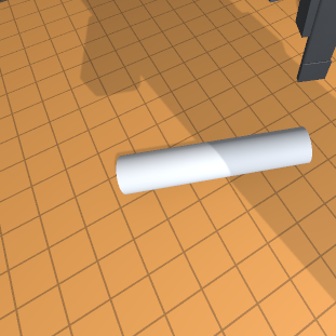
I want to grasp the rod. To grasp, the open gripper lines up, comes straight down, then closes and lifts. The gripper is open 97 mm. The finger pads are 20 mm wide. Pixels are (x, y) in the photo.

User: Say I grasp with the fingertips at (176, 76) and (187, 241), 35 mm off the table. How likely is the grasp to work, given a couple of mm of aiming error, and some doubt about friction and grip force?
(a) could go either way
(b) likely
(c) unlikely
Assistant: c
